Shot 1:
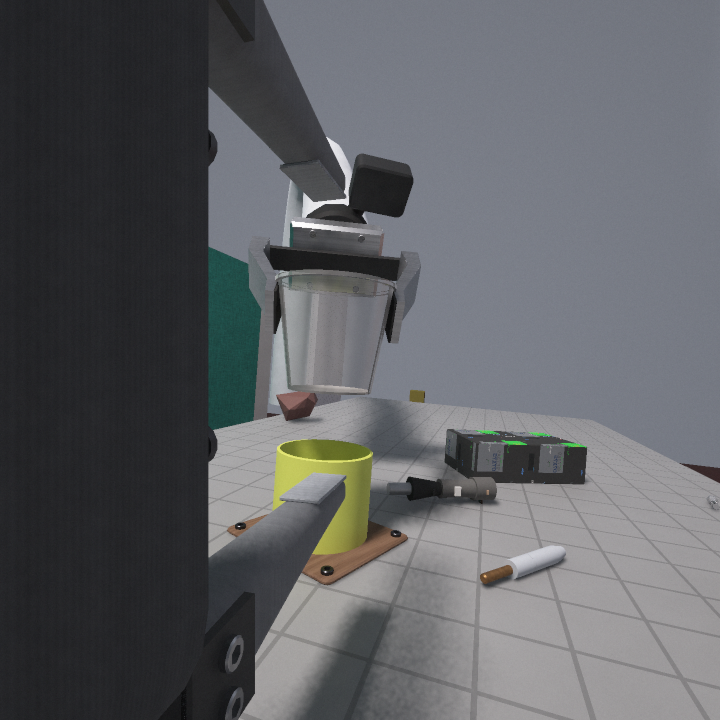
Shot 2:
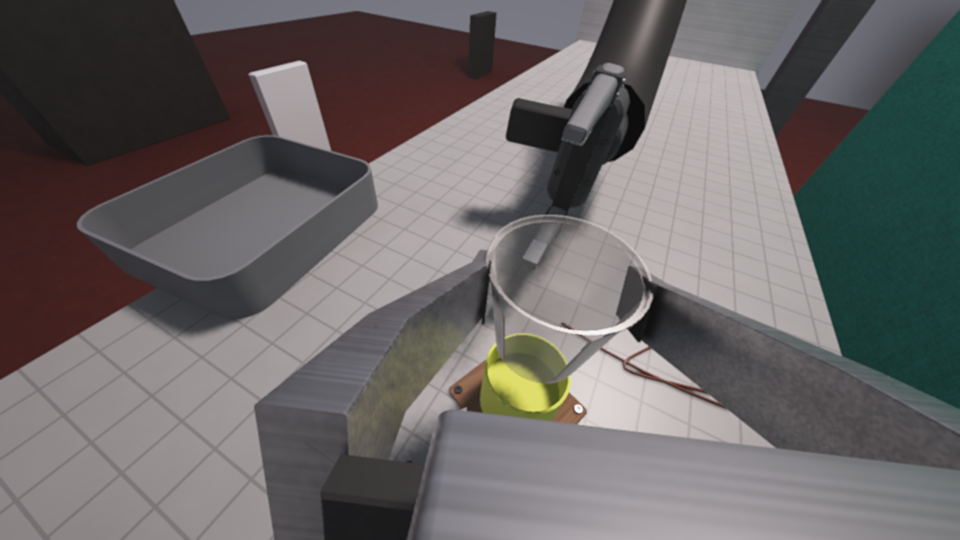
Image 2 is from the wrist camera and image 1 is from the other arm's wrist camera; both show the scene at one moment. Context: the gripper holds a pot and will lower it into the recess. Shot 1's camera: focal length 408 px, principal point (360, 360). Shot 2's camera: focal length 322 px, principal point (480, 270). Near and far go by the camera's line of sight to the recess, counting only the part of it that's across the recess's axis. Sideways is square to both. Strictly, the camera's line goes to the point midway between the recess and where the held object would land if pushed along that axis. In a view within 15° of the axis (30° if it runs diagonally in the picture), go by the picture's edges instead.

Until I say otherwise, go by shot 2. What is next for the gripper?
It's lined up and straight, so guide it straight in.
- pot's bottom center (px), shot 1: (329, 390)
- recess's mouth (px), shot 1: (325, 449)
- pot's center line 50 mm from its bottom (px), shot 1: (336, 293)
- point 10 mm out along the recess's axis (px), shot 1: (326, 429)
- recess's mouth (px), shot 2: (527, 369)
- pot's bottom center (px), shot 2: (538, 342)
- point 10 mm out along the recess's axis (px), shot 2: (531, 361)
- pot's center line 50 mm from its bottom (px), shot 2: (564, 273)
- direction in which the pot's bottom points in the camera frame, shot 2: [-0.07, 0.69, 0.72]
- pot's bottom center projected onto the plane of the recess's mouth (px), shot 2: (528, 370)
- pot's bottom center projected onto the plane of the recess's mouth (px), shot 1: (325, 448)
